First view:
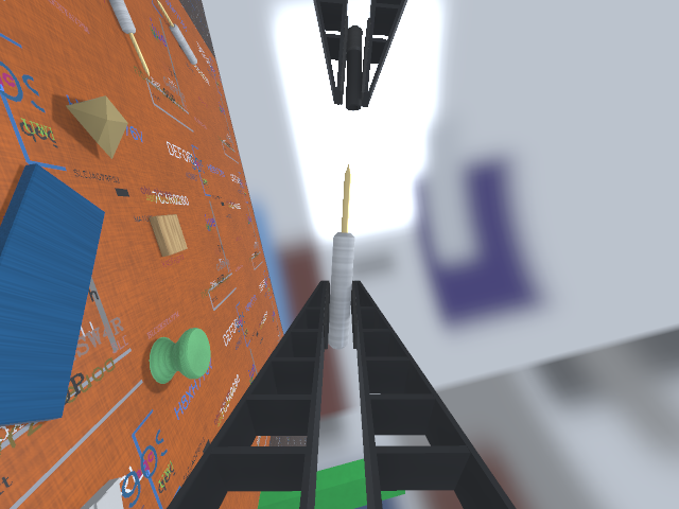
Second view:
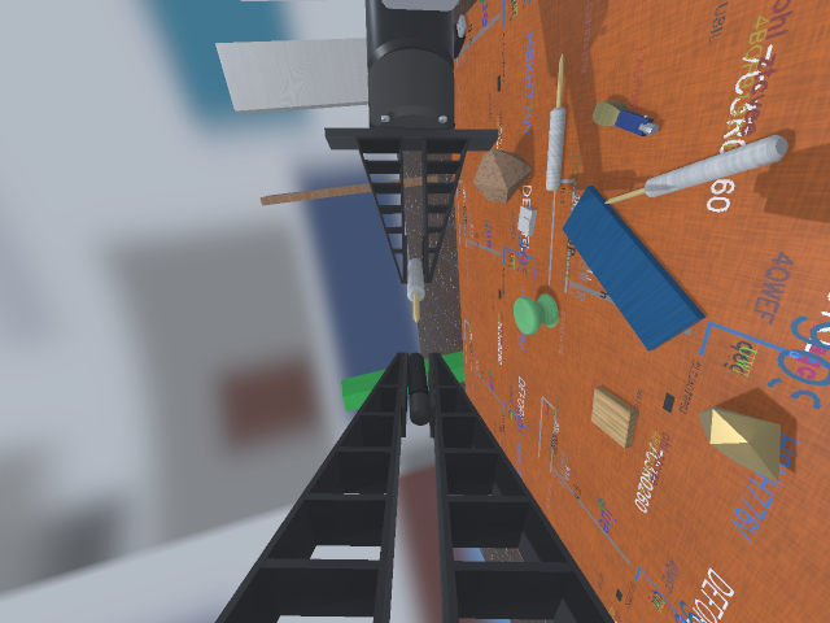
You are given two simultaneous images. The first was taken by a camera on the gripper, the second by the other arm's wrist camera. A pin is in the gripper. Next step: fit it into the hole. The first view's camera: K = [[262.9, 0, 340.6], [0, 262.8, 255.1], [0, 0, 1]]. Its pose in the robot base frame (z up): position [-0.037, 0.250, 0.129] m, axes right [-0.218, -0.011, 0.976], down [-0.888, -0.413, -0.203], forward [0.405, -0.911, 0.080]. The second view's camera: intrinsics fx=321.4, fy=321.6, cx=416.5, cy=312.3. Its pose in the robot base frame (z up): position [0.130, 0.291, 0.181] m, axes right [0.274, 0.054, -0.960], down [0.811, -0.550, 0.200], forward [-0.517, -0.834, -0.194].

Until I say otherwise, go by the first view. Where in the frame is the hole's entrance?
[353, 107]
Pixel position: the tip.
[348, 164]
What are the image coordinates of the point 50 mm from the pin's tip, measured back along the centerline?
[342, 269]
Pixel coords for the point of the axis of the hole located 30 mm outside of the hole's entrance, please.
[352, 172]
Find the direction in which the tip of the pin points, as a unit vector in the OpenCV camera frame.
[0.06, -0.99, -0.09]
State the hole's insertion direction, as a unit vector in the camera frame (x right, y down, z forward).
[0.01, -1.00, -0.10]
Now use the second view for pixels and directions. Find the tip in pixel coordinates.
[416, 322]
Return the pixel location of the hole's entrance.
[415, 359]
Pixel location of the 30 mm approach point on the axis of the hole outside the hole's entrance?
[412, 325]
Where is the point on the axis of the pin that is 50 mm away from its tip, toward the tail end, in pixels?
[415, 284]
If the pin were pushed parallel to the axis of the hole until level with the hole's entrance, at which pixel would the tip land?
[420, 353]
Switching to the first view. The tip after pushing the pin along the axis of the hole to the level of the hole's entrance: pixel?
[349, 104]
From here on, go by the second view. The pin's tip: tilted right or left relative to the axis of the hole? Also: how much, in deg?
left, 3 deg
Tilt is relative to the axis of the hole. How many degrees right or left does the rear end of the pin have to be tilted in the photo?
3° left.
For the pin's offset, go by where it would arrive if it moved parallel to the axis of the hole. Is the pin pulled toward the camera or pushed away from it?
pulled
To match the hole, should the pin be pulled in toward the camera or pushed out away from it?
Pushed out
